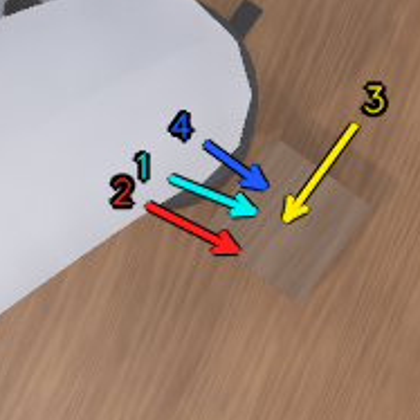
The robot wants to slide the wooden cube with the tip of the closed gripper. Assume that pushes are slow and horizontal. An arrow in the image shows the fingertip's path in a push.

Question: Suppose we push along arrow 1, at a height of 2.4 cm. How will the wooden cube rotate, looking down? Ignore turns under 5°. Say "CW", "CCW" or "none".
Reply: none
